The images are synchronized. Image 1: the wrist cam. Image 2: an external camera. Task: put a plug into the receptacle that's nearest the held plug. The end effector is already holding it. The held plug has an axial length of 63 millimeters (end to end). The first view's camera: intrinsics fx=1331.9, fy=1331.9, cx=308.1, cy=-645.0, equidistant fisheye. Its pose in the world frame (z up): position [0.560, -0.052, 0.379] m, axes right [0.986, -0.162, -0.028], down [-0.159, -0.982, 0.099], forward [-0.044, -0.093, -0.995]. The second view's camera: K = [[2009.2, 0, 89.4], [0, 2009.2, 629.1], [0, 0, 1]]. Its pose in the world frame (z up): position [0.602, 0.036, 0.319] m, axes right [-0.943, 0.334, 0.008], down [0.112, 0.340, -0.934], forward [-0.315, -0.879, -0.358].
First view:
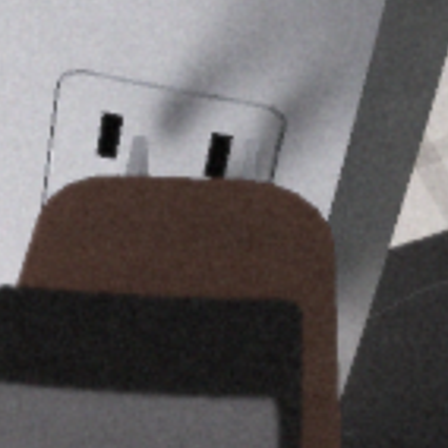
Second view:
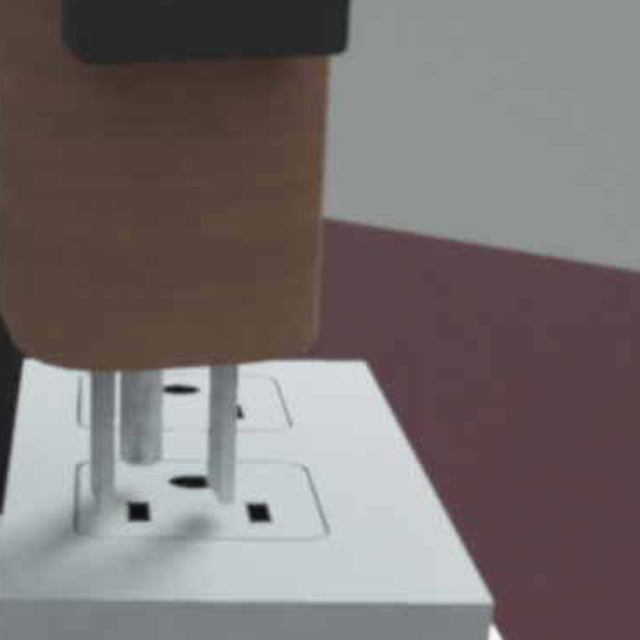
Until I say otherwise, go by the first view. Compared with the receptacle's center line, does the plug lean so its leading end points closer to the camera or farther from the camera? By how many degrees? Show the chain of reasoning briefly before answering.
If it were straight, the plug would be seen about 42° from end-on
It's seen about 36° from end-on
Its back end leans 42 - 36 = 6° closer to the camera, so its leading end points farther from the camera
=> farther, 6°
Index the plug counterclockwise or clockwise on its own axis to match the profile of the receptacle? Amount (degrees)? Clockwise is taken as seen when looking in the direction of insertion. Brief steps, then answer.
Across its leading end, its midline runs from [137, 189] to [259, 193]
Matched to the receptacle, that would run from [137, 180] to [259, 201]
So it's rolled about 10° counterclockwise
=> clockwise, 10°
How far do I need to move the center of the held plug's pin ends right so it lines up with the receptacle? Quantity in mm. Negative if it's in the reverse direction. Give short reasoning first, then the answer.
Leading end at [198, 191], receptacle at [158, 177]
Gap along the axis ≈ 2.0 mm
Pushed straight in, it lands at [200, 180]
Its miss has a component of 42.0 px right
Scale that way ≈ 8.56 px/mm
Offset = 42.0 / 8.56 = 4.9 mm
=> -4.9
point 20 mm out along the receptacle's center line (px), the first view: [135, 291]
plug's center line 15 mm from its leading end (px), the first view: [188, 268]
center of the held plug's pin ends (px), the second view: [151, 481]
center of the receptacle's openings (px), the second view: [196, 497]
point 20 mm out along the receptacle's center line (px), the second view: [201, 314]
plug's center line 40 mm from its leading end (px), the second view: [156, 106]
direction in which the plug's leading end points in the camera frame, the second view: [0.00, 0.89, 0.45]
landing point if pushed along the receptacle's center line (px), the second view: [151, 499]
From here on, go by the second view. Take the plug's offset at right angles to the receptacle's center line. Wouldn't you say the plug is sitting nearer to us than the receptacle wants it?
Yes
